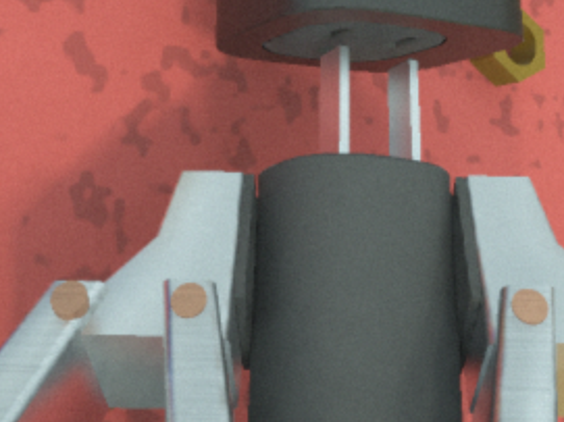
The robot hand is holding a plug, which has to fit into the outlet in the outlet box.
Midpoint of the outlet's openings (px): (352, 44)
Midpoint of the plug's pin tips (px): (352, 65)
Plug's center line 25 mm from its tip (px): (353, 221)
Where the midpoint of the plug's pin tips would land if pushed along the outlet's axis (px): (352, 44)
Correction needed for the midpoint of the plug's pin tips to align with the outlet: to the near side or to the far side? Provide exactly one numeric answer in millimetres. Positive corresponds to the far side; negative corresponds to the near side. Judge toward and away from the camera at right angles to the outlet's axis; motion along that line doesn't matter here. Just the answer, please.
-0.5
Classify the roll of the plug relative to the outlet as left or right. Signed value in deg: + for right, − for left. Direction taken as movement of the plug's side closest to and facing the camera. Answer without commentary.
-3
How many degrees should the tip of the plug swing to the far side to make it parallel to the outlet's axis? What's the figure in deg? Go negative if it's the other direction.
-9
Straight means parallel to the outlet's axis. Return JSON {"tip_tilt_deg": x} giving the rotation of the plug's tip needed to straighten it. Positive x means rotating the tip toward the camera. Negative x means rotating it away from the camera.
{"tip_tilt_deg": 9}
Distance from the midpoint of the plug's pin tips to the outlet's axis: 0.5 mm
